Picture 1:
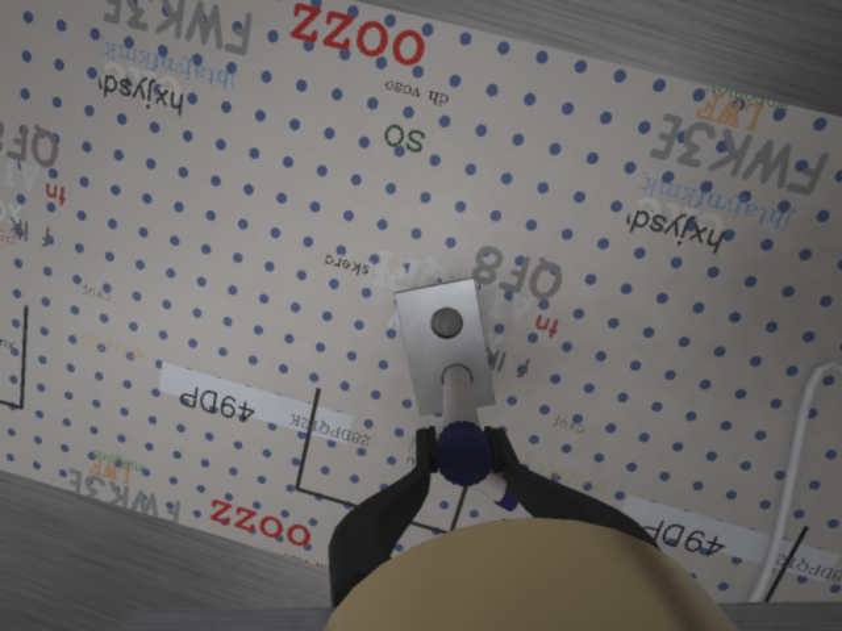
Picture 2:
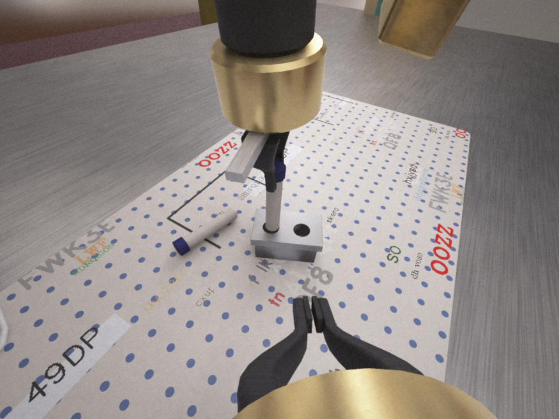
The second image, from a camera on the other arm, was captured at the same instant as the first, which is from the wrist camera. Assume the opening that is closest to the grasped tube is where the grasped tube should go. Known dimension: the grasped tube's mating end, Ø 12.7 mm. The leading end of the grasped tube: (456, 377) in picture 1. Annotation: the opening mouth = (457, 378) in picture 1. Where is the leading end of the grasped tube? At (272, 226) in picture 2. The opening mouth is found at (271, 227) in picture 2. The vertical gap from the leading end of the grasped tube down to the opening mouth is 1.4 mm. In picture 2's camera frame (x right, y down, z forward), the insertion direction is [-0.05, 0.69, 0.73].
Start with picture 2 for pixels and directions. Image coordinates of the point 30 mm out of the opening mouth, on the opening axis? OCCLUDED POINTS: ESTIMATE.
(272, 204)

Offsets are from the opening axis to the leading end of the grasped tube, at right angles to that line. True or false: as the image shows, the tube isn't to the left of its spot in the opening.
True

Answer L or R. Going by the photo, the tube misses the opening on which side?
R

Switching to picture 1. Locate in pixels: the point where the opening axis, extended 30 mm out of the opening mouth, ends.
(459, 404)

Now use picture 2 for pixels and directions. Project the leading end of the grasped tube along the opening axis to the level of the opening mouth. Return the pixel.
(272, 227)

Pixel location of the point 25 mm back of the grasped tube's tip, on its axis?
(273, 207)

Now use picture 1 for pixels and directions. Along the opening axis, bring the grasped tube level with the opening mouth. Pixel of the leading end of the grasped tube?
(456, 376)

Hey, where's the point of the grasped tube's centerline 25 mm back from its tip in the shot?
(458, 398)
